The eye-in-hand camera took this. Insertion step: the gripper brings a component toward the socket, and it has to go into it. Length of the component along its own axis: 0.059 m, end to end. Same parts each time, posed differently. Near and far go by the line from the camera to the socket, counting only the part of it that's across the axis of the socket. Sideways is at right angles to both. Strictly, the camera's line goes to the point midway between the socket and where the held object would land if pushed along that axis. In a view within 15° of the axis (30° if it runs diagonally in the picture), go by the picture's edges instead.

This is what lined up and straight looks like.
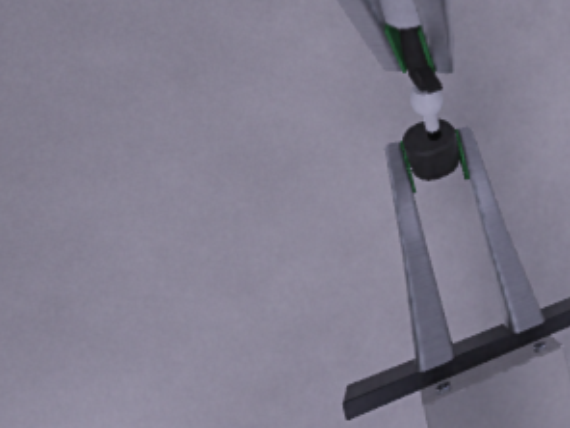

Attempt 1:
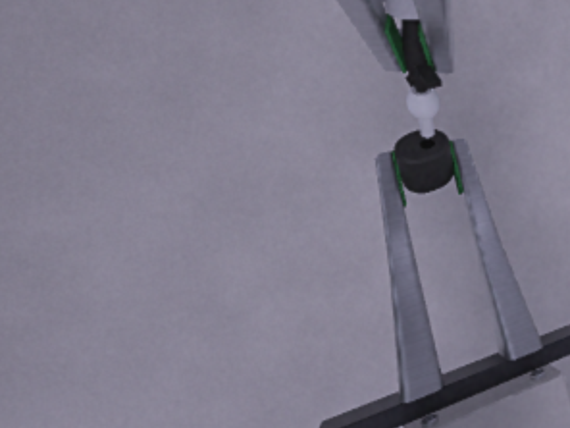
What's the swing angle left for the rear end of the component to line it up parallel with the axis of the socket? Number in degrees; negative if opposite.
2
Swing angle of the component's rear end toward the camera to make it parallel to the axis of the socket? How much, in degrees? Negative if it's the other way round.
-1
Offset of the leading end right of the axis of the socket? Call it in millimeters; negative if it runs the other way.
0.8
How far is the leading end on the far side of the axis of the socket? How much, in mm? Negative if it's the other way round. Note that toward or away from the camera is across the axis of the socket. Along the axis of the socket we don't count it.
2.3

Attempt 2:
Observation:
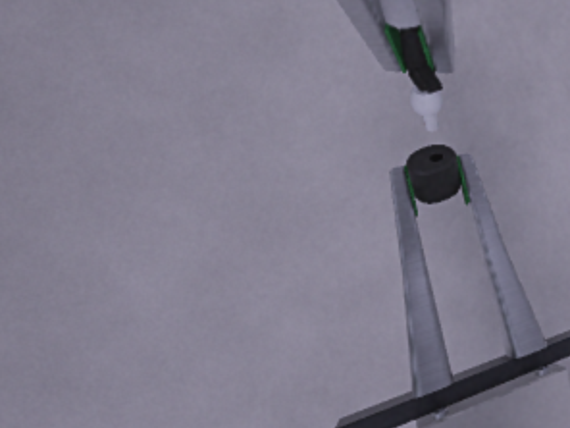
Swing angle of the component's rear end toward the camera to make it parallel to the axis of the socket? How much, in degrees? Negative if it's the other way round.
-12
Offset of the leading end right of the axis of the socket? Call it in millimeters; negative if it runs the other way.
0.8
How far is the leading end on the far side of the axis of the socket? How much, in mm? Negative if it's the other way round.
-2.9

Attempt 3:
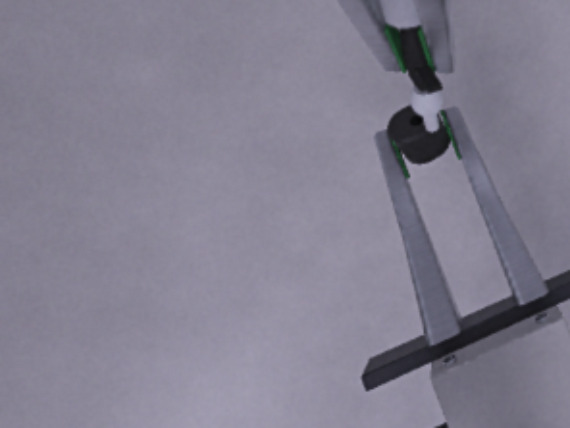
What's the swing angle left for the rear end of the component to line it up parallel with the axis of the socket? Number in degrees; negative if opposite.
11
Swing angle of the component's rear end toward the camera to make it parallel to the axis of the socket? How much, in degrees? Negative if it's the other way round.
0
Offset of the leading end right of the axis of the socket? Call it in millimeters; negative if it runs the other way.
3.4
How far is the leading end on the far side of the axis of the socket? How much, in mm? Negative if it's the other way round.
-6.7

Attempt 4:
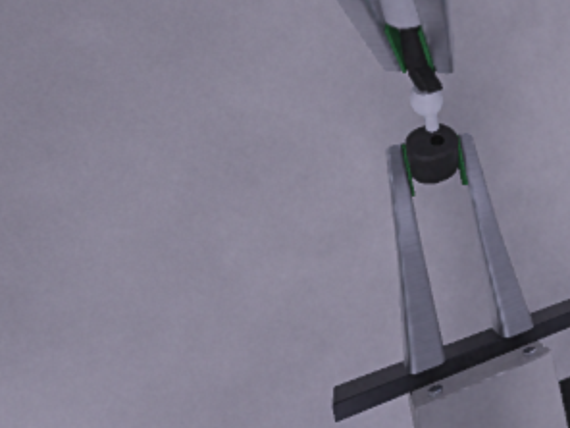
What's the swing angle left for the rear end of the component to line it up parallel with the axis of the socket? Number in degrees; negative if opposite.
-5
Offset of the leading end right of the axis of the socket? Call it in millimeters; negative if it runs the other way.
-1.3
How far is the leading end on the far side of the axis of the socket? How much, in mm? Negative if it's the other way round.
0.6
